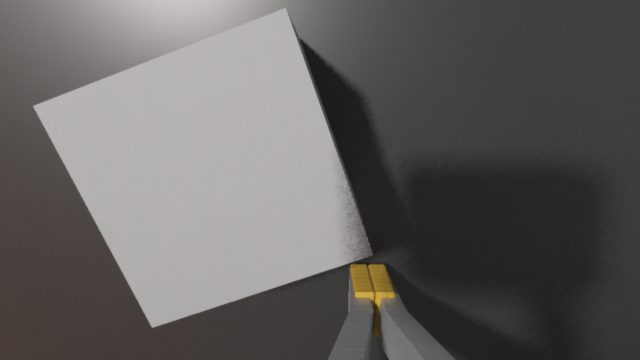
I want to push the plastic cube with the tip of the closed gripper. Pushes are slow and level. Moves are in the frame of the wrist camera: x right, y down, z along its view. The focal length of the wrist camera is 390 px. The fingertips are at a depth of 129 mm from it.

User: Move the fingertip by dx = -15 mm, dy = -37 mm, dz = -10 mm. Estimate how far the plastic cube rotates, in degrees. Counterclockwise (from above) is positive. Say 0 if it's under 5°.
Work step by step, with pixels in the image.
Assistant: The push goes from (366, 284) to (321, 171).
In the image, it goes mostly up.
The center of mass is at (237, 158). Projected to the push's height, it's at (250, 146).
The push's line passes right of the center of mass.
Pushing up, right of the center of mass, turns it counterclockwise.
Answer: 12

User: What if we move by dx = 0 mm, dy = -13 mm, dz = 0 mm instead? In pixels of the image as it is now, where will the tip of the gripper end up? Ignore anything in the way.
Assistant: (366, 243)
